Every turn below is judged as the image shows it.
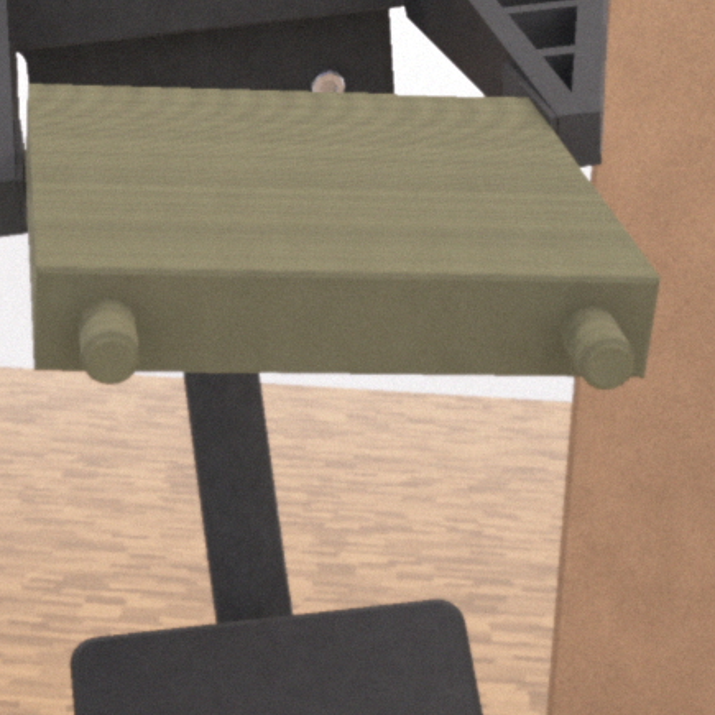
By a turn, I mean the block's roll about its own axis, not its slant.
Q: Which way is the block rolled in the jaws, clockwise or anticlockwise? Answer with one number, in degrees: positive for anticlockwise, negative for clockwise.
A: -8
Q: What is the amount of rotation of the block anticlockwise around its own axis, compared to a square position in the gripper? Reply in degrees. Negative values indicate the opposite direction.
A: -8
